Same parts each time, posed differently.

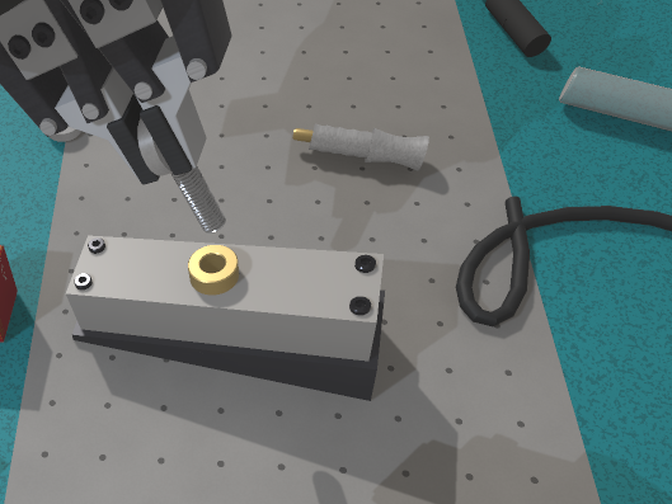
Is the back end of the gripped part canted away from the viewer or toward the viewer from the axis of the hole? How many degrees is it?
away, 10 degrees
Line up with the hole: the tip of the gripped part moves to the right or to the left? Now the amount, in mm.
left, 2.3 mm
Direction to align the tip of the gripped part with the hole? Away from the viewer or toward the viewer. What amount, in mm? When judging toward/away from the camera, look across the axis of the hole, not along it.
away, 0.7 mm
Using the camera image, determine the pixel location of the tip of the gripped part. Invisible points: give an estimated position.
x=215, y=225
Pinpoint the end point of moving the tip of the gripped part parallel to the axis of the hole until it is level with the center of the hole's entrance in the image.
x=219, y=263

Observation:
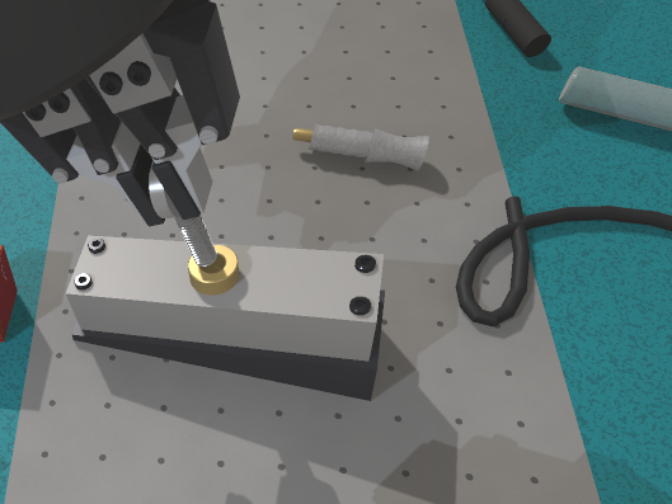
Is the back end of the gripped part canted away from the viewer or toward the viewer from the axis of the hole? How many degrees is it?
away, 4 degrees
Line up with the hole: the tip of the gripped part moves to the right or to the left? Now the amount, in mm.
right, 1.9 mm
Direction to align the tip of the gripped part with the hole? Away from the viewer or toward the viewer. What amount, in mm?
toward, 0.3 mm
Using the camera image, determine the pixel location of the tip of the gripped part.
x=206, y=258
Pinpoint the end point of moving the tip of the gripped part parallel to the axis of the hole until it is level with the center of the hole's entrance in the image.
x=207, y=263

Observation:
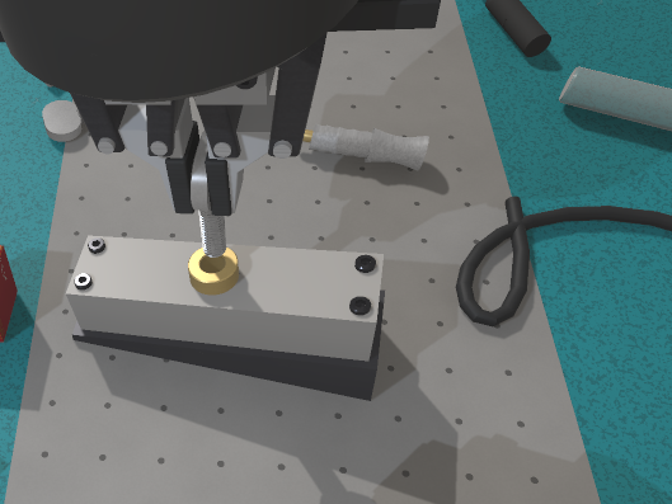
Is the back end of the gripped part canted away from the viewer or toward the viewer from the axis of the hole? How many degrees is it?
toward, 2 degrees
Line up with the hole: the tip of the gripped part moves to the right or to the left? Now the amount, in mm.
left, 1.3 mm
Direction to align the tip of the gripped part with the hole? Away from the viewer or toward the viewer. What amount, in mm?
toward, 2.5 mm
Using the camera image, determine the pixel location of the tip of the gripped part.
x=214, y=249
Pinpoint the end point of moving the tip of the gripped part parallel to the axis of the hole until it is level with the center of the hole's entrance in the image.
x=215, y=256

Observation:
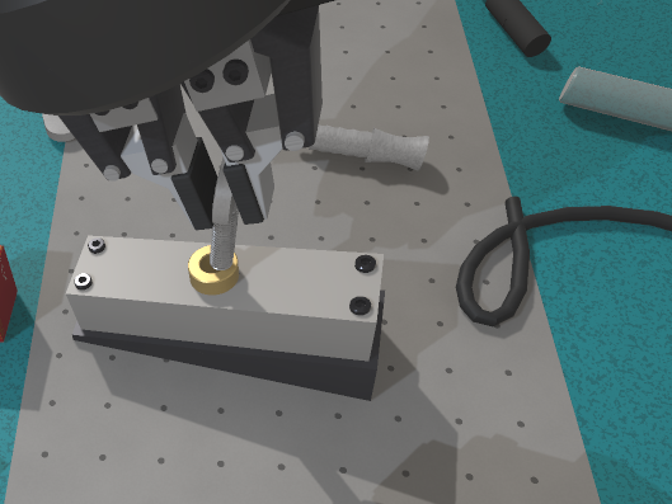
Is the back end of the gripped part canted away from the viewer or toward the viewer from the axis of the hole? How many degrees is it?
toward, 2 degrees
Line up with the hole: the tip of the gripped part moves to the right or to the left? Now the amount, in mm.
left, 2.9 mm
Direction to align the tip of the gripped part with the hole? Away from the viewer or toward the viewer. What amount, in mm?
away, 1.8 mm
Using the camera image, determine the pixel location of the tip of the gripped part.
x=221, y=262
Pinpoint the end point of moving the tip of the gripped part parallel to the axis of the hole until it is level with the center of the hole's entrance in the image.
x=221, y=265

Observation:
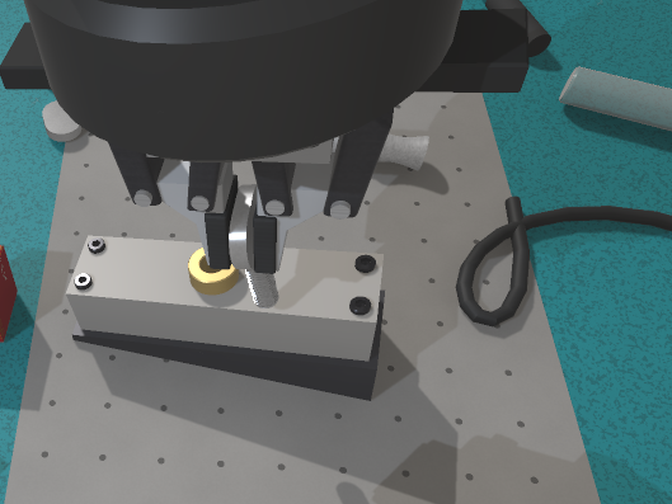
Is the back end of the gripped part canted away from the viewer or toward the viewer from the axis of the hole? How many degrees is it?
toward, 2 degrees
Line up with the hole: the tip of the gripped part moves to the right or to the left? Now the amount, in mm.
left, 16.5 mm
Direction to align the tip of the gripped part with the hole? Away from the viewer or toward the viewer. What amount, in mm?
away, 18.5 mm
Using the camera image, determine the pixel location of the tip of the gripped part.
x=266, y=299
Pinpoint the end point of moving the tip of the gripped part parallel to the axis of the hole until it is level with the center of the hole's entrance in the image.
x=266, y=300

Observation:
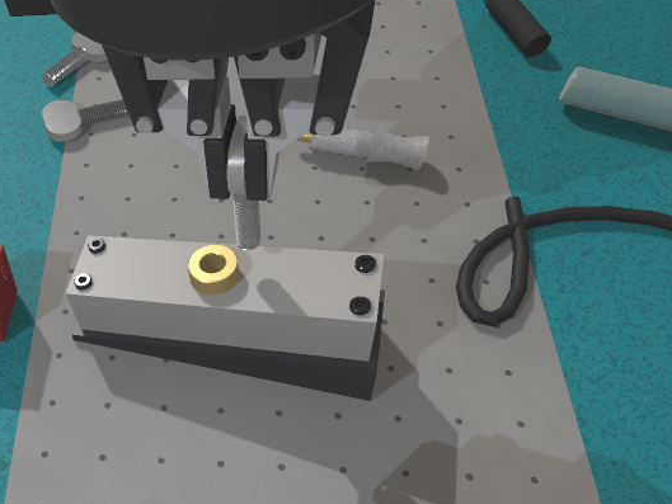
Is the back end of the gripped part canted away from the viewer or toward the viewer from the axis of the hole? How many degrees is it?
away, 3 degrees
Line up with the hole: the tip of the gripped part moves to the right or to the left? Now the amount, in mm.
left, 12.6 mm
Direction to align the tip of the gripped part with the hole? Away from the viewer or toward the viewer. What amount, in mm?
toward, 2.6 mm
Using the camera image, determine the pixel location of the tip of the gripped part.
x=248, y=242
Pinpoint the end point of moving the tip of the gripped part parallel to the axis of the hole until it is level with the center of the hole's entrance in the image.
x=249, y=252
